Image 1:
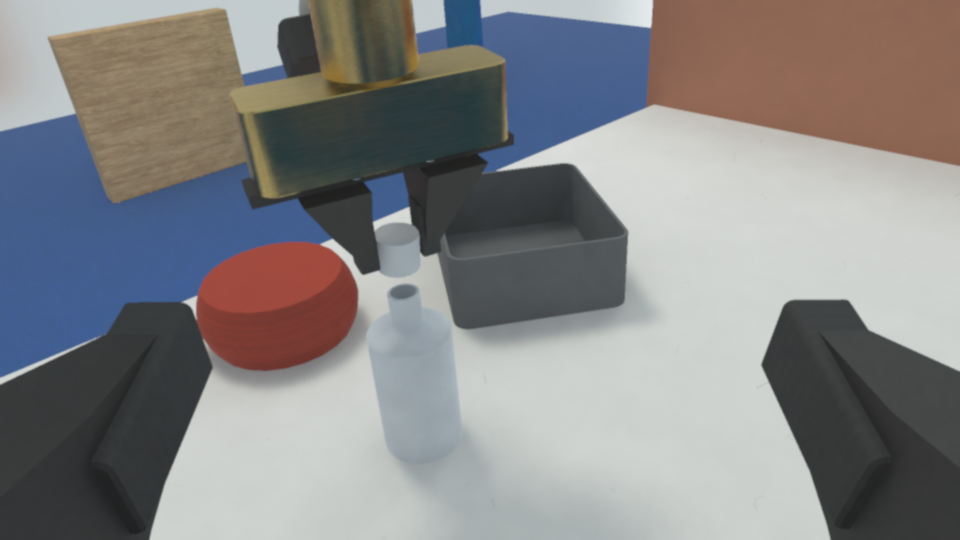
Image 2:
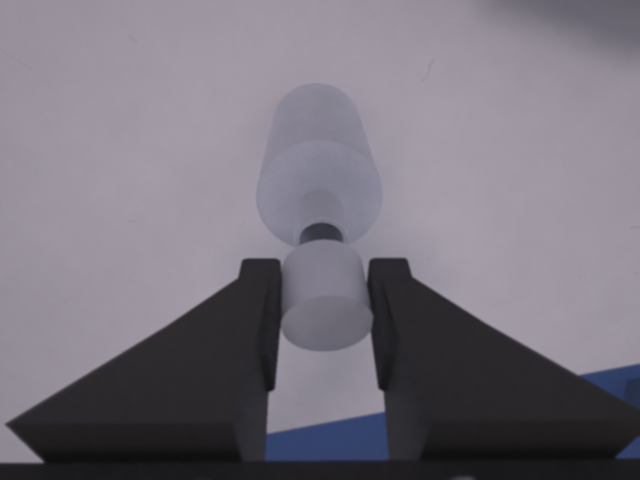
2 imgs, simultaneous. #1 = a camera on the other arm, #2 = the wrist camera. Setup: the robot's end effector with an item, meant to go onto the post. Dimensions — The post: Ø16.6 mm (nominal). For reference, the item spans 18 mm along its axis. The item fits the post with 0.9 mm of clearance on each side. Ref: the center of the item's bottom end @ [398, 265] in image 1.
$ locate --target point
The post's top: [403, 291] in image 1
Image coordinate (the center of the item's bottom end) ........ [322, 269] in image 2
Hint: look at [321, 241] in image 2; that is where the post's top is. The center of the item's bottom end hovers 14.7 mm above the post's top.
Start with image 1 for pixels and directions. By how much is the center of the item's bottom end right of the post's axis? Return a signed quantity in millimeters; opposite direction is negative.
-0.4
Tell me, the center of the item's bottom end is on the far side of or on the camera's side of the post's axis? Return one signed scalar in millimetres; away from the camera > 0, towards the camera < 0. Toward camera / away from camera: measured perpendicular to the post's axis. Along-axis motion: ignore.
1.2
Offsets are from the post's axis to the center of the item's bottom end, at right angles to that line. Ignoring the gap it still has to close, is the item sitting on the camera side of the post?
No
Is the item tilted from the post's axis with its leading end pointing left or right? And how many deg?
4° left
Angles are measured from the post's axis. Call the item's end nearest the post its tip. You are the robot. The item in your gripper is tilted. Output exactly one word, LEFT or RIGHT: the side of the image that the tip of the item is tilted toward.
LEFT
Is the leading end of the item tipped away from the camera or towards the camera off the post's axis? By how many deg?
5° away
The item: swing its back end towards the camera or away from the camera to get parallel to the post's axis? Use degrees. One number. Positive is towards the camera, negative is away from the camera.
-5
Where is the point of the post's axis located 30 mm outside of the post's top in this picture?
[395, 239]
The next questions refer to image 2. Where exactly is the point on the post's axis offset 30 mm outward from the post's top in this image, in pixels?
[324, 314]
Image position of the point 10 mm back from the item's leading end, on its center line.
[324, 297]
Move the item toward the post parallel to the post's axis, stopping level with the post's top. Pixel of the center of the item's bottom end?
[321, 237]
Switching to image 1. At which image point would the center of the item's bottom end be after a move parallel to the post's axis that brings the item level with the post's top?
[402, 290]
